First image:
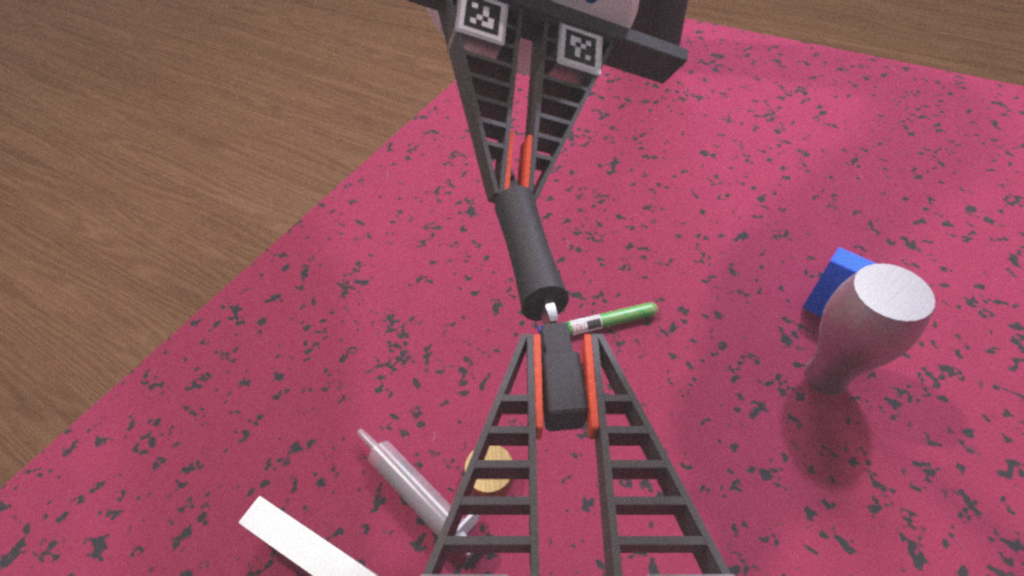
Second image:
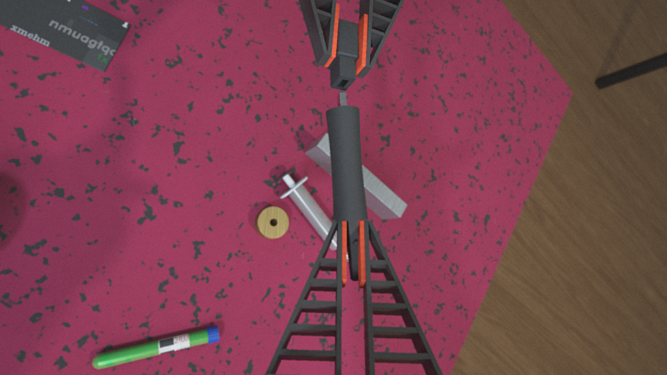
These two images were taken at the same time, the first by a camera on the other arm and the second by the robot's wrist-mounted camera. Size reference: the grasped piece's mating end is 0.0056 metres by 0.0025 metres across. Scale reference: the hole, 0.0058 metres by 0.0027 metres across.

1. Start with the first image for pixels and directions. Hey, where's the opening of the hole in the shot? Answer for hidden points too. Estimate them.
[553, 332]
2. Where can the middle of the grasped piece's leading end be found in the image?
[551, 325]
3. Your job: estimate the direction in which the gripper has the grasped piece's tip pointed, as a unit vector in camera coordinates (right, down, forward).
[0.19, 0.74, -0.64]
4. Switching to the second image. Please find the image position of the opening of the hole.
[342, 83]
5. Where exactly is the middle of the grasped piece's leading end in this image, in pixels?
[341, 92]
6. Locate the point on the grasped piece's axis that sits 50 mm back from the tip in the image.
[350, 220]
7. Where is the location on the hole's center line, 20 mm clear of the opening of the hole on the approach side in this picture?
[344, 131]
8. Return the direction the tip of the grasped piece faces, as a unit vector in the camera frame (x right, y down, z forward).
[-0.07, -0.99, 0.08]
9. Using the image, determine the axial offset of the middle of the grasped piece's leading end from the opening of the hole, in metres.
0.0031 m
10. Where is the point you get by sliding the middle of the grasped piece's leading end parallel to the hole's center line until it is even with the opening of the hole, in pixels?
[341, 85]
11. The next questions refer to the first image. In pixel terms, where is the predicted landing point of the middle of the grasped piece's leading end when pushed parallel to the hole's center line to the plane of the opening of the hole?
[553, 336]
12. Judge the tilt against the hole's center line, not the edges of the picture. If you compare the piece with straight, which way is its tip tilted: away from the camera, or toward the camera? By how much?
Toward the camera, 6 degrees
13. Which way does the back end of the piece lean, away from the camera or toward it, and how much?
Away from the camera, 6 degrees.
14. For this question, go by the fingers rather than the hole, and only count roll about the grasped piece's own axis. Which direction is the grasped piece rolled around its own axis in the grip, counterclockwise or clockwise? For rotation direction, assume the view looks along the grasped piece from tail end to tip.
Clockwise
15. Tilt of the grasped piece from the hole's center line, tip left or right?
Right
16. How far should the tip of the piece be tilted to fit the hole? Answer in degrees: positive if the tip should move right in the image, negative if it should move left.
-7°
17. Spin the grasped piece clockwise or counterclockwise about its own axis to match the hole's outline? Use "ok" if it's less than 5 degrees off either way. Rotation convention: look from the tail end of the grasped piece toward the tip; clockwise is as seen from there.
Clockwise
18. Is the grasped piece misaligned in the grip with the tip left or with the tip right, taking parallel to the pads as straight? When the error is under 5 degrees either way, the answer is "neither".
Right
